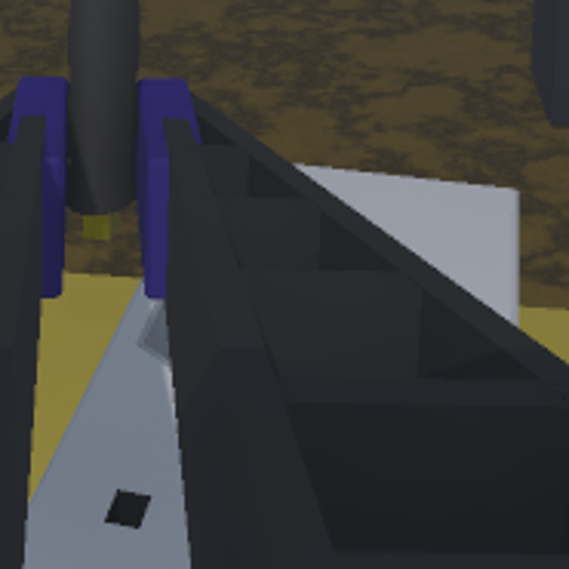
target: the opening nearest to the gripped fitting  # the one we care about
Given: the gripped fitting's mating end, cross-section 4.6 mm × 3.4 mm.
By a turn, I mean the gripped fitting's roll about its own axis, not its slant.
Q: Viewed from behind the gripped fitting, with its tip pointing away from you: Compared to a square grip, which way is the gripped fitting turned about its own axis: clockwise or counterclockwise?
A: Clockwise
